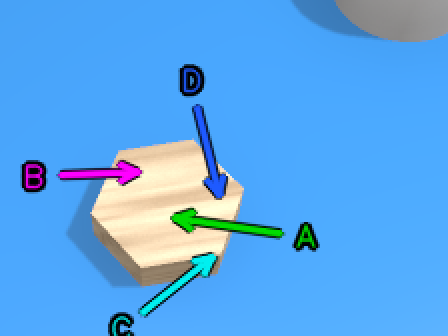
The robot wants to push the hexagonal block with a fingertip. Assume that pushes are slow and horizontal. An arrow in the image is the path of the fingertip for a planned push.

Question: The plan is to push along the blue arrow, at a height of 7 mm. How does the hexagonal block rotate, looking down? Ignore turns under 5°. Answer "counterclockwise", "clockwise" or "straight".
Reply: clockwise
